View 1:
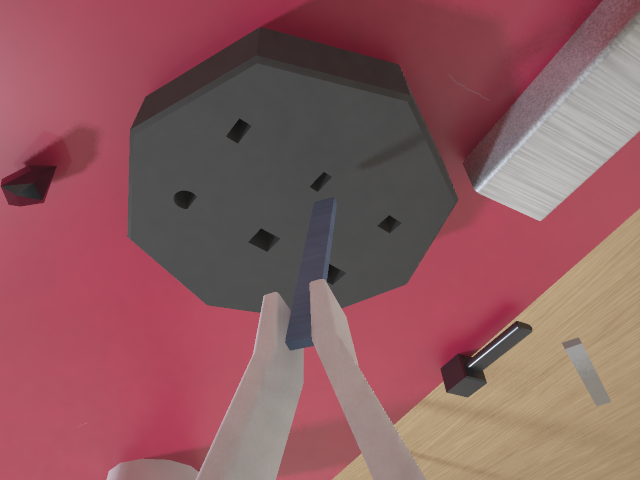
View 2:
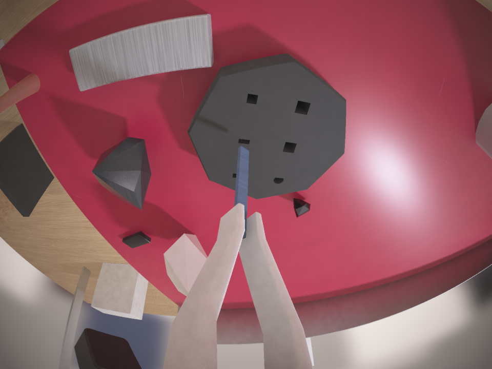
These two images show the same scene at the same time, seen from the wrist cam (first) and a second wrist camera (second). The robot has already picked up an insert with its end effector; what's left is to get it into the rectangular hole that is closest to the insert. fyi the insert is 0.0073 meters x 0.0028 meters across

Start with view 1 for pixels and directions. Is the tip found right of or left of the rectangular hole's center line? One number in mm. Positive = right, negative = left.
1.1
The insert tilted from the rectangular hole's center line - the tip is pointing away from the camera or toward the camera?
Away
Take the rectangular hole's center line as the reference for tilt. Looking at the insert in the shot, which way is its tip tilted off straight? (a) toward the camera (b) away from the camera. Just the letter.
b
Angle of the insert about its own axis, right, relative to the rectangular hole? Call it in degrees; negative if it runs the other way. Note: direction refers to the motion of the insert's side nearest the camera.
31
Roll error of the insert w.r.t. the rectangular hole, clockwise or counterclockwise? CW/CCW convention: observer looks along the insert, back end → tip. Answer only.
Clockwise
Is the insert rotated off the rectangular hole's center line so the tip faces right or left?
Right
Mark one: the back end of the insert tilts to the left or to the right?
left
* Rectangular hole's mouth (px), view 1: [320, 181]
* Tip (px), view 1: [325, 202]
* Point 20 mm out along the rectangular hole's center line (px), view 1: [323, 218]
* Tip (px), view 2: [243, 149]
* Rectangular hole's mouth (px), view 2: [244, 141]
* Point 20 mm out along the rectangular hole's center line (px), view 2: [244, 157]
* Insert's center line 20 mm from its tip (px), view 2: [242, 171]
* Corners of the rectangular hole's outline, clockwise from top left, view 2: [238, 138], [250, 140], [249, 144], [238, 143]
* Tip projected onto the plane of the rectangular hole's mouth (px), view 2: [243, 140]
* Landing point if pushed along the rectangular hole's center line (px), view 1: [323, 181]
